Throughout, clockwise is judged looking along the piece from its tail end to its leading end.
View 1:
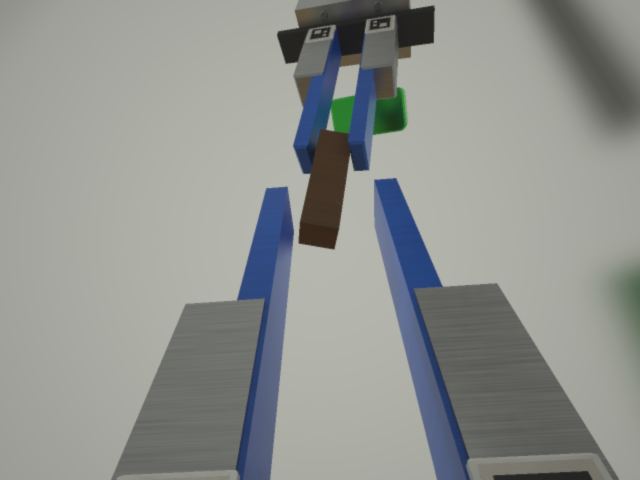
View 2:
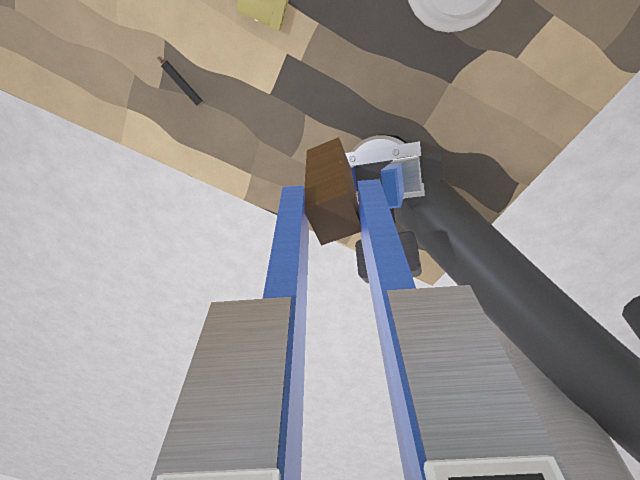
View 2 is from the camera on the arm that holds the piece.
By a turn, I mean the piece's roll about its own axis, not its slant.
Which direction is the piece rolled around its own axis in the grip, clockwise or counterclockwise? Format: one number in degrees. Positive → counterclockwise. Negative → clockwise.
18
